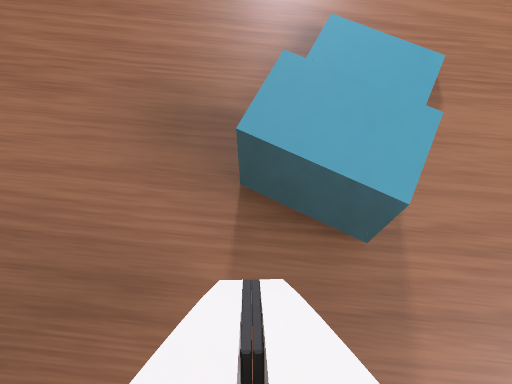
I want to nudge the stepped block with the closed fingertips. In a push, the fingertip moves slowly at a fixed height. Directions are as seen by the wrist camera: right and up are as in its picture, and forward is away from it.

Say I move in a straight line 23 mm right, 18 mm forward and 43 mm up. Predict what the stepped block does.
It slides along with almost no turn.

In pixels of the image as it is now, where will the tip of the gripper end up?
(320, 163)

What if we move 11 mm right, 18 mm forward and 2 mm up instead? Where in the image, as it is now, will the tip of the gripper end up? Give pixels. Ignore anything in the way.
(284, 284)

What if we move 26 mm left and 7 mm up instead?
(163, 284)

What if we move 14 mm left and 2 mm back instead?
(203, 308)

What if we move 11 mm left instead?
(215, 306)

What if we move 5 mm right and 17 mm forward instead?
(266, 291)

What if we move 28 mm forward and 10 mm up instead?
(252, 256)
